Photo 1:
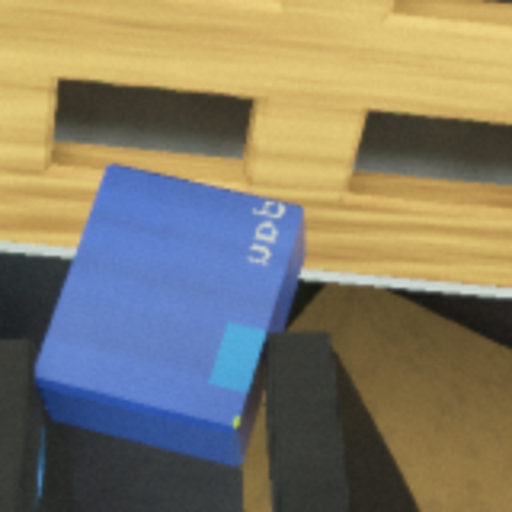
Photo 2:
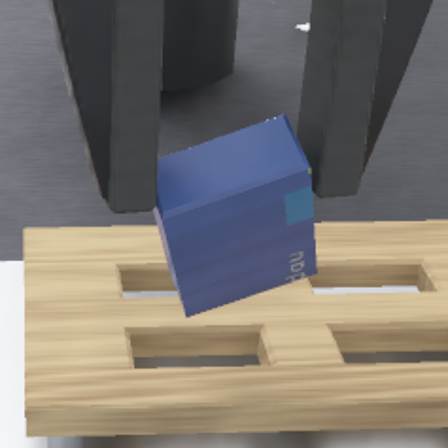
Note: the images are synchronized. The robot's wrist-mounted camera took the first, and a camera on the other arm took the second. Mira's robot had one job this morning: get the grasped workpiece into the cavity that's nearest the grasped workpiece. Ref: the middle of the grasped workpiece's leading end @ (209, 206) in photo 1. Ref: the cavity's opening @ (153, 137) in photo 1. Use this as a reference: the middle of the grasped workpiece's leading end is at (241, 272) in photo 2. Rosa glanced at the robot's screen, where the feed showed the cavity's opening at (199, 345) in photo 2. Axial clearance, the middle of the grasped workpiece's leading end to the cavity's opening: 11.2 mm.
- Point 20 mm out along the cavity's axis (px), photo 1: (151, 268)
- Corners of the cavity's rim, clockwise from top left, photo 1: (57, 82), (260, 103), (244, 188), (50, 169)
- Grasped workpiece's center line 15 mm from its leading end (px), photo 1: (163, 348)
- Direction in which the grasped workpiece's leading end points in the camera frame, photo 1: [0.29, -0.91, 0.29]
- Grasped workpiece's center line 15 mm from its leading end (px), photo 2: (230, 204)
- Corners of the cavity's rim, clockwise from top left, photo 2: (129, 329), (260, 326), (272, 362), (134, 365)
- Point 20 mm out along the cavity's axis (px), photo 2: (209, 217)
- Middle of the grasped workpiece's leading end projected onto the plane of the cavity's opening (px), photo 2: (234, 342)
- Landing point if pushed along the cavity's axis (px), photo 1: (208, 135)
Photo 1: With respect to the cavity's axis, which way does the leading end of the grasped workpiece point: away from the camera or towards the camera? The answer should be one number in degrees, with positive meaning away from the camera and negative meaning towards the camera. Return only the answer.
-24
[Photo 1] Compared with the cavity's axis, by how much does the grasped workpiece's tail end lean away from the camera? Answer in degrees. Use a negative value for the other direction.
24
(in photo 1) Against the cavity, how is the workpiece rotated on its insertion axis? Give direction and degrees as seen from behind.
Anticlockwise 8°
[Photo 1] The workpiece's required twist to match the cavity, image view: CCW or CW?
CW
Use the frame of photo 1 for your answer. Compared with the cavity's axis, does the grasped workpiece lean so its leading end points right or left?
Right
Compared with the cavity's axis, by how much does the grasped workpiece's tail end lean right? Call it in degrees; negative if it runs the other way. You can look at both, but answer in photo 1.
-17
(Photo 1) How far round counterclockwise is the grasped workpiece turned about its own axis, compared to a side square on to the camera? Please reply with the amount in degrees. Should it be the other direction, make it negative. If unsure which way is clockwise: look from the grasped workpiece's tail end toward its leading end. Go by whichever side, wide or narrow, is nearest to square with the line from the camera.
13
